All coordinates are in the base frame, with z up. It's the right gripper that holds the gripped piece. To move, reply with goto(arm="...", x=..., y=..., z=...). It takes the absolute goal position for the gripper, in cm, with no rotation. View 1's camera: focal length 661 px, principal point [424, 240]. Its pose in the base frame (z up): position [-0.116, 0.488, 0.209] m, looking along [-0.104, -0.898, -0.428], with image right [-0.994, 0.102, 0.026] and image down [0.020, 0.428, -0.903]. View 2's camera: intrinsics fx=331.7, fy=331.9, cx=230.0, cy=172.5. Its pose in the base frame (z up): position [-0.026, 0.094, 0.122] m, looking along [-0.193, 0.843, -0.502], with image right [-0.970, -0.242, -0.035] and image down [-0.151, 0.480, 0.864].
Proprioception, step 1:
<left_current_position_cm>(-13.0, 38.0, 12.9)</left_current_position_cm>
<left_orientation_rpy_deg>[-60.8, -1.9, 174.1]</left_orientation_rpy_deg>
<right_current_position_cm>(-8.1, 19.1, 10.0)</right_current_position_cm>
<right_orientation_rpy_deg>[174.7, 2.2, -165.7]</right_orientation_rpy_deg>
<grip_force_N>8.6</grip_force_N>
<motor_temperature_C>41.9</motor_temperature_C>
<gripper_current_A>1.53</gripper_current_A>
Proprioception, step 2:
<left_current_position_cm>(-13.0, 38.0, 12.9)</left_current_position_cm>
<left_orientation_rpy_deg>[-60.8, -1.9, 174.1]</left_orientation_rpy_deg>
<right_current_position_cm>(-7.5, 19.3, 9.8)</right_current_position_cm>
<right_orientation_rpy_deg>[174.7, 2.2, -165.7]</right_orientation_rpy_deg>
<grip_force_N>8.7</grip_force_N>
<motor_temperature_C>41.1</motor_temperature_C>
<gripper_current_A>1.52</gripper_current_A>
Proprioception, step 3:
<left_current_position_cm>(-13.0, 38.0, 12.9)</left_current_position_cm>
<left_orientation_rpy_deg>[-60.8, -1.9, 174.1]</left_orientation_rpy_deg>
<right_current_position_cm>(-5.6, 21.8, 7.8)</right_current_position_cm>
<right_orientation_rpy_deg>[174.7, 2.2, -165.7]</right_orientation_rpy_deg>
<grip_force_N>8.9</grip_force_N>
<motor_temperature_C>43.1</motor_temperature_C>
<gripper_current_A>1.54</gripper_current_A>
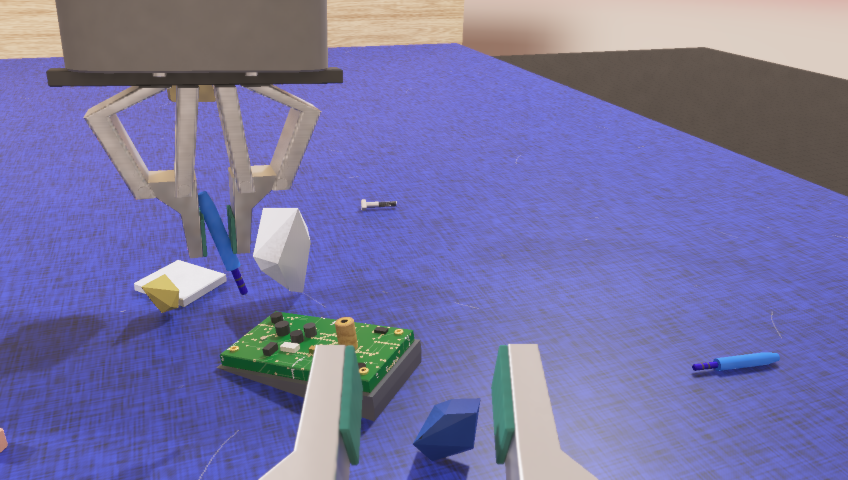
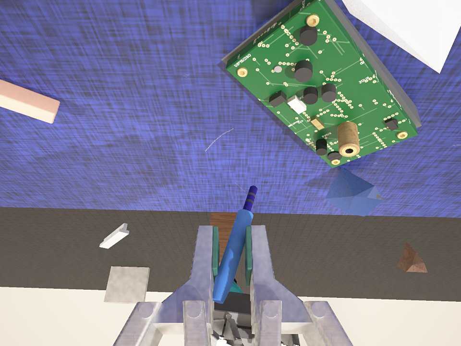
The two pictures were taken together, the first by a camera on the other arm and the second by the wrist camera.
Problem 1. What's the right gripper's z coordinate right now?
7.8 cm
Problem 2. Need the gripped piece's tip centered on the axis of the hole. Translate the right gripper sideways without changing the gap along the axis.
goto(arm="right", x=-9.7, y=20.7, z=8.3)
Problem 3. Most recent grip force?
8.9 N
